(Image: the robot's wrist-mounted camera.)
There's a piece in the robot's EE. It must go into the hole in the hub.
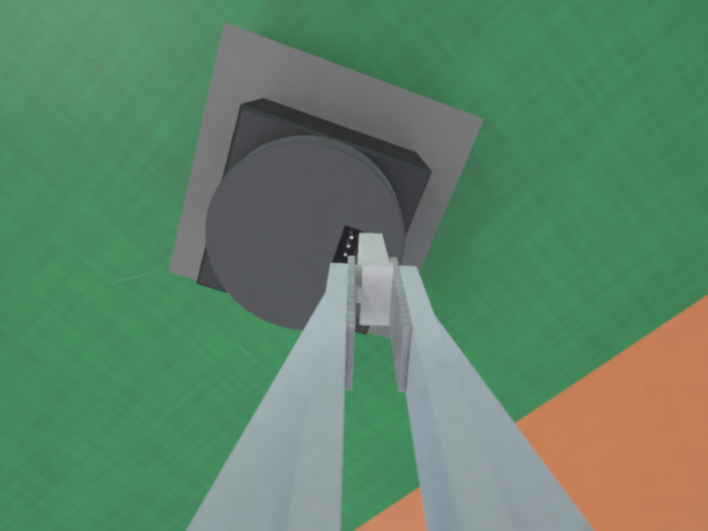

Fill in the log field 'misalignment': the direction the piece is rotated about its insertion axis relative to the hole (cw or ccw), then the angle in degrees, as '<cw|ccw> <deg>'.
ccw 17
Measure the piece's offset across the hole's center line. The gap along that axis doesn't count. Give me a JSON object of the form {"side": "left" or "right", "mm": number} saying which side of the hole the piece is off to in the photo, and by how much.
{"side": "right", "mm": 5}
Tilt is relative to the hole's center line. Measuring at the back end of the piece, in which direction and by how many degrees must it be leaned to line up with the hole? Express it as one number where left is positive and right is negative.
+2°
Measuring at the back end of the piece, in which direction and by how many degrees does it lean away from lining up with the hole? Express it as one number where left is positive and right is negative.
-2°
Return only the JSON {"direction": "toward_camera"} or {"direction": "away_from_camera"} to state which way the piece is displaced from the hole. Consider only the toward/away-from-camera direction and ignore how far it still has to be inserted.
{"direction": "toward_camera"}
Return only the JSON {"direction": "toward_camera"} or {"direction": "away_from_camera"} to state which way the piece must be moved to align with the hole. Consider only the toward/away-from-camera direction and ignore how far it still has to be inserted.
{"direction": "away_from_camera"}
